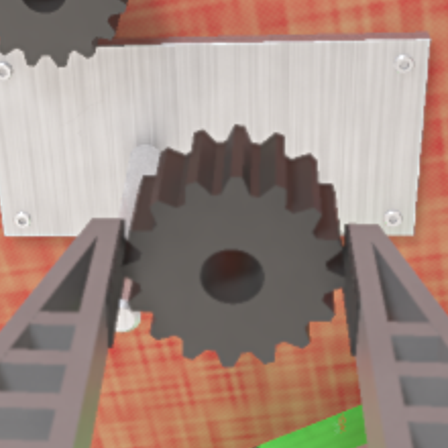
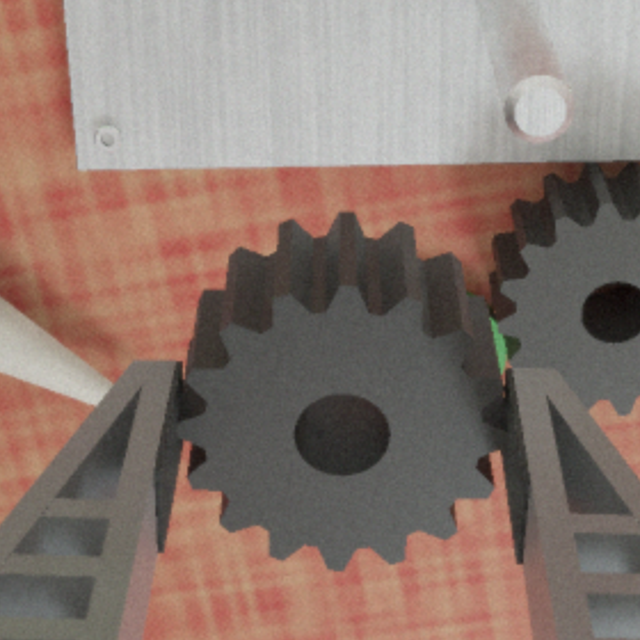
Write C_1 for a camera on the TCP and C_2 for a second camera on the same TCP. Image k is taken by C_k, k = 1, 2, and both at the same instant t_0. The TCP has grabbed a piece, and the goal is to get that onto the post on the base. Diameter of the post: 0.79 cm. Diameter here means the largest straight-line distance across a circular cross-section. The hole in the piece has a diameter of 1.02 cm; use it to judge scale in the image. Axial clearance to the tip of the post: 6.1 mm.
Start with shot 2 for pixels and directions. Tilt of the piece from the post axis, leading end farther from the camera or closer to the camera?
Closer
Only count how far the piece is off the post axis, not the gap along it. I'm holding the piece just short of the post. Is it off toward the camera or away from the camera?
It's off away from the camera.
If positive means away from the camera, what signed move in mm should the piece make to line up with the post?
-23.6 mm
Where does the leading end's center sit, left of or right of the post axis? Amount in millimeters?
Left, 25.4 mm
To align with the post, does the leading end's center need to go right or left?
Right
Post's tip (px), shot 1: (119, 319)
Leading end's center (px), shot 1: (235, 218)
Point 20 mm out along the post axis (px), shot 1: (108, 387)
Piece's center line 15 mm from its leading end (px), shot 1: (232, 263)
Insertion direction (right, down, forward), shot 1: [0.08, -0.53, 0.85]
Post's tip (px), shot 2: (540, 112)
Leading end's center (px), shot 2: (340, 350)
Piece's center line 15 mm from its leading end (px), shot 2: (341, 416)
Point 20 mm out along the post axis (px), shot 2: (559, 172)
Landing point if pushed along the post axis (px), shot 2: (341, 329)
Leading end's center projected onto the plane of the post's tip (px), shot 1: (235, 200)
